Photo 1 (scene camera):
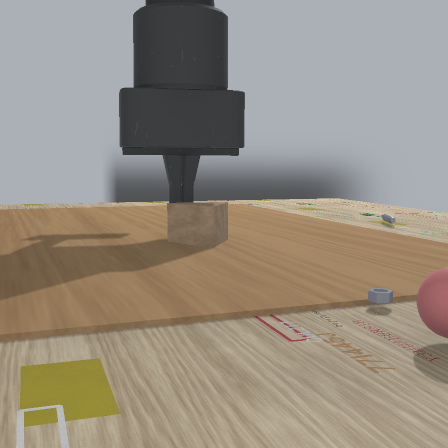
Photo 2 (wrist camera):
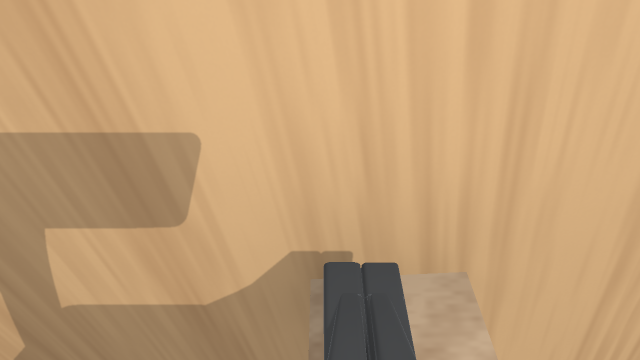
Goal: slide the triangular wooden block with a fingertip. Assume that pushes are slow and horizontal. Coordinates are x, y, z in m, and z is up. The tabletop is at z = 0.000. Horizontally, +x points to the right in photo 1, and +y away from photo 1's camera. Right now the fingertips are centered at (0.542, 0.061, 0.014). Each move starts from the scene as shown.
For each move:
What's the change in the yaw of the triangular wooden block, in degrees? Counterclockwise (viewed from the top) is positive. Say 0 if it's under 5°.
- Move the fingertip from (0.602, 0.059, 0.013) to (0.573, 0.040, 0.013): 25
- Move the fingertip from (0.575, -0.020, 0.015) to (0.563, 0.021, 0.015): 0
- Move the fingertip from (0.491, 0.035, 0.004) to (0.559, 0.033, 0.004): -34
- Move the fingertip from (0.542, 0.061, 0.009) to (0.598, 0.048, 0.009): -23
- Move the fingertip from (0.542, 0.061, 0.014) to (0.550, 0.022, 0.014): 43
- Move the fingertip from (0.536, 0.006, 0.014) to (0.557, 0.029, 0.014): 0
